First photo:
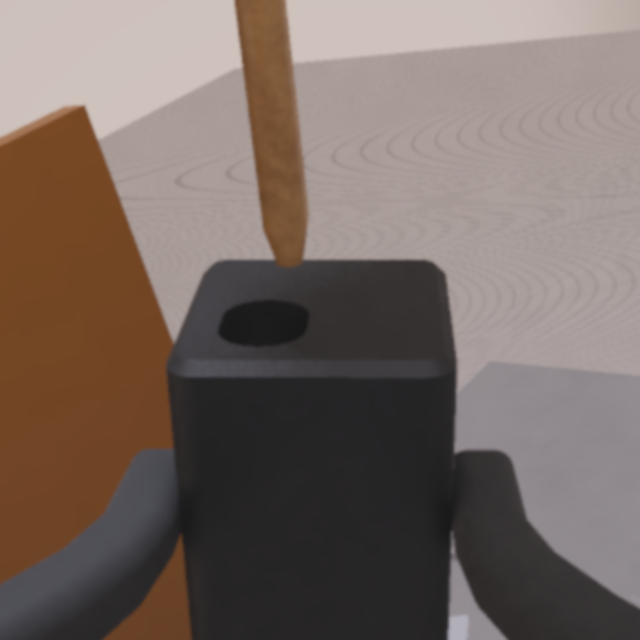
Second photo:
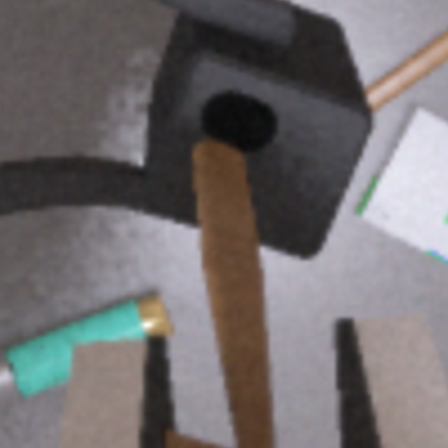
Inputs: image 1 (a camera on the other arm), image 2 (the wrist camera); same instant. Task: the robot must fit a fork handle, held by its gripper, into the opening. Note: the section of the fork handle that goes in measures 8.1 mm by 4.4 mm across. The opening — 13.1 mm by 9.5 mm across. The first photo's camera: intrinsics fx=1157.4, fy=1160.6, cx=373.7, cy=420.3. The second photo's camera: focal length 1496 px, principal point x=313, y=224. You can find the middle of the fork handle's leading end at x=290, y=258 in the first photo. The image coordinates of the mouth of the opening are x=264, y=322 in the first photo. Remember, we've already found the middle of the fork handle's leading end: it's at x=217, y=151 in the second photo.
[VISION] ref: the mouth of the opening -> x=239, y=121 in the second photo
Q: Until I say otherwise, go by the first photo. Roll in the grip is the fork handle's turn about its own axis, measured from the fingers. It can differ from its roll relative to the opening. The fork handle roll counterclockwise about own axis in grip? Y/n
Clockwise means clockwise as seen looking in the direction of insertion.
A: no
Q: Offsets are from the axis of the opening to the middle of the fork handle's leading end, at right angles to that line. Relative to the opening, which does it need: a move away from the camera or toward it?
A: away
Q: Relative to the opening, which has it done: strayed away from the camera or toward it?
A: toward
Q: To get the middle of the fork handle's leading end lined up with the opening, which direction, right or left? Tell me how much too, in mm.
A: left, 3.1 mm
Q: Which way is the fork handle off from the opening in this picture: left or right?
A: right
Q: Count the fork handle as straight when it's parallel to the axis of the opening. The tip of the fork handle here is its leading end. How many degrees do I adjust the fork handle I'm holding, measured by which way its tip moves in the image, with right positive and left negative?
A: -4°
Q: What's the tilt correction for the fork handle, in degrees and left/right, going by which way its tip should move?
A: 4° left
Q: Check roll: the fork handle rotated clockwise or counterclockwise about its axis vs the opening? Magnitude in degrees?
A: 0°
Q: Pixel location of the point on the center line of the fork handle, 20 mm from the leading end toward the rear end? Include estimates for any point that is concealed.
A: x=267, y=56
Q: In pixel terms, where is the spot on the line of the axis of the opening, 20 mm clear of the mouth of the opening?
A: x=254, y=135
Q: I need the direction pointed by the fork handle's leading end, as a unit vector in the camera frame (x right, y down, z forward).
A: [0.08, 0.88, 0.46]
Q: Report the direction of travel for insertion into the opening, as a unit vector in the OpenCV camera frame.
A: [0.00, 0.89, 0.46]
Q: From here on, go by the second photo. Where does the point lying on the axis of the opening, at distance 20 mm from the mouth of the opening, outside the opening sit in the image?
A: x=243, y=163
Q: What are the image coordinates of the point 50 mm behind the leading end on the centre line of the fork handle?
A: x=231, y=255
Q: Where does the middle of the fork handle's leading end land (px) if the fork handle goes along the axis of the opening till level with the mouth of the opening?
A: x=216, y=134
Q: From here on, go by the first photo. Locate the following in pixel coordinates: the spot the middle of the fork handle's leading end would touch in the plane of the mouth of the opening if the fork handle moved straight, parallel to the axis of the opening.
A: x=293, y=332
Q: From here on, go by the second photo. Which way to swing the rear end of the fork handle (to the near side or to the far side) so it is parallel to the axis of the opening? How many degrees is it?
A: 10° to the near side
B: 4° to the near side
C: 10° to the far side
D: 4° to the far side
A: D
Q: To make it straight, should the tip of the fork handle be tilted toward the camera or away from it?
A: The tip should be tilted 4° toward the camera.
